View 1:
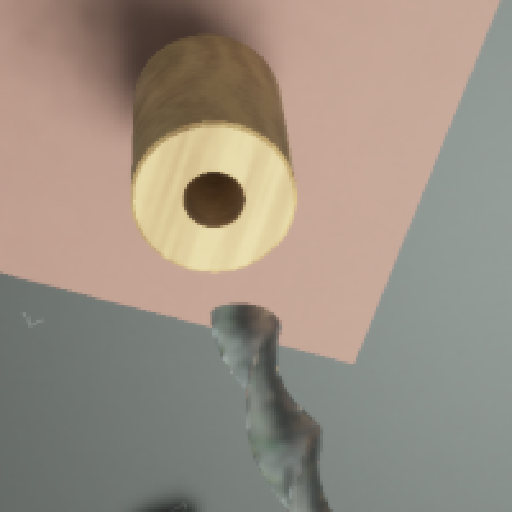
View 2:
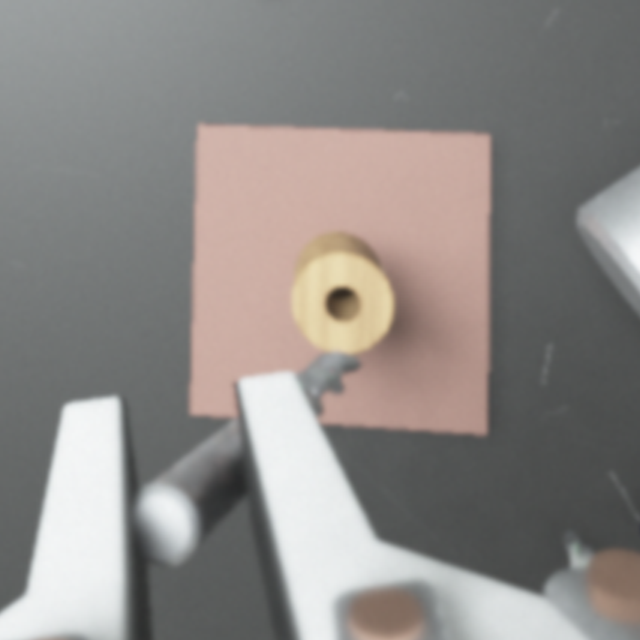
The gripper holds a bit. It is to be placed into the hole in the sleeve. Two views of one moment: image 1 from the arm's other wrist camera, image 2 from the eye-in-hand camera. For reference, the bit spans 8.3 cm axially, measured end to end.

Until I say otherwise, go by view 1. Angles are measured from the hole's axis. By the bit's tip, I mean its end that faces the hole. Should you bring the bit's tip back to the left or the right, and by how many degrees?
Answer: The right, 9°
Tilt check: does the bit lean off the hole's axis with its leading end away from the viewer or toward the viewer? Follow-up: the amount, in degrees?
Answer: Toward, 9 deg
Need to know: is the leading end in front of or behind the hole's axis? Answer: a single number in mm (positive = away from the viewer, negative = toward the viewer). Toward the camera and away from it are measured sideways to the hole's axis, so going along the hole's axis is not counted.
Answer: -2.3
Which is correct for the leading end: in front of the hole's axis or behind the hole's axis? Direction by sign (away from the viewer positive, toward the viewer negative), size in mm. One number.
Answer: -2.3
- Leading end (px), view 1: (242,315)
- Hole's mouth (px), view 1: (214,199)
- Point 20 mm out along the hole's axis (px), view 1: (219,285)
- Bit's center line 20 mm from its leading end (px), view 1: (292,457)
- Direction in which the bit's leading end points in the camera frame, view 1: [-0.30, -0.56, 0.77]
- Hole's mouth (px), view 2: (342,304)
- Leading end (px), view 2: (341,364)
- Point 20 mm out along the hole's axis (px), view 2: (346,329)
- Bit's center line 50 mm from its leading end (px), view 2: (260,437)
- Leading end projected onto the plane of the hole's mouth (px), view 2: (336,319)
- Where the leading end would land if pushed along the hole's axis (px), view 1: (230,179)
